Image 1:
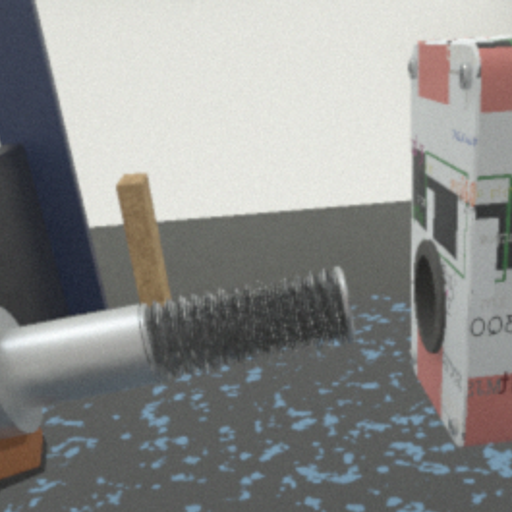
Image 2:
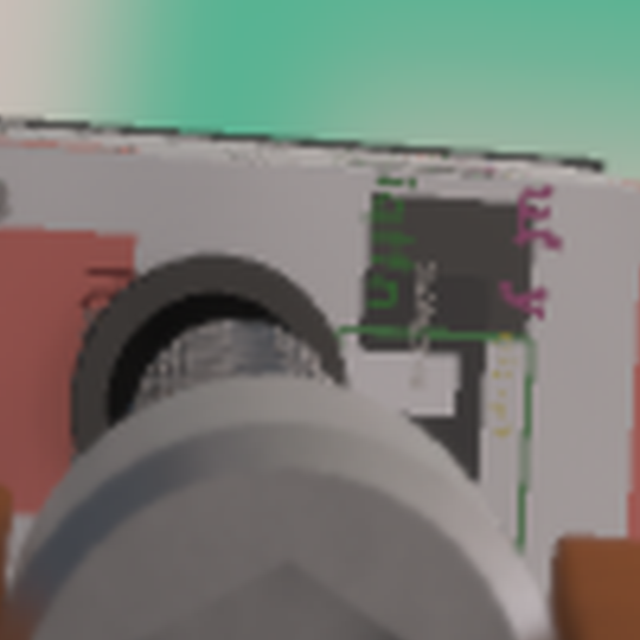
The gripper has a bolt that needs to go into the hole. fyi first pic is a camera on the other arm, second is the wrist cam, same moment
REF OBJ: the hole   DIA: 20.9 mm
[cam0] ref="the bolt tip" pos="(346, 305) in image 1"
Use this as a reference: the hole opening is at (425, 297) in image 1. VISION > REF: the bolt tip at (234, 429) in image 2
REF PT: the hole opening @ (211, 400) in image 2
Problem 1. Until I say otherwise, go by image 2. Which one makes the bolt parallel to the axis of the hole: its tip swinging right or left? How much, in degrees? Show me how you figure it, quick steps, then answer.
Tip at (234, 429)
50 mm back along its center line: (248, 539)
If it were straight, that would be at (316, 537)
The difference has a component of 67.4 px left
At about 13.78 px/mm, that's 67.4 / 13.78 = 4.9 mm
Its back end leans asin(4.9 / 50) = 6° that way, so its tip points right
=> 6° left
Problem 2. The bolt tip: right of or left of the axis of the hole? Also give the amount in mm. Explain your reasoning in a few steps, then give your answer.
Tip at (234, 429), hole at (211, 400)
Gap along the axis ≈ 20.0 mm
Pushed straight in, it lands at (211, 398)
Its miss has a component of 0.3 px right
Scale that way ≈ 9.97 px/mm
Offset = 0.3 / 9.97 = 0.0 mm
=> 0.0 mm
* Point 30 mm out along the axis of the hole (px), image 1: (306, 309)
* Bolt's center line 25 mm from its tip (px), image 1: (248, 324)
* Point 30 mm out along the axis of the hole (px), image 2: (248, 450)
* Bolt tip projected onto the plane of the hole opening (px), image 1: (425, 297)
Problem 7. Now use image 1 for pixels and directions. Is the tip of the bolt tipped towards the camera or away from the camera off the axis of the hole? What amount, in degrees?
1° towards
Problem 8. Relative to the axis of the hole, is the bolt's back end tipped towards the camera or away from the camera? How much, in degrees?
1° away
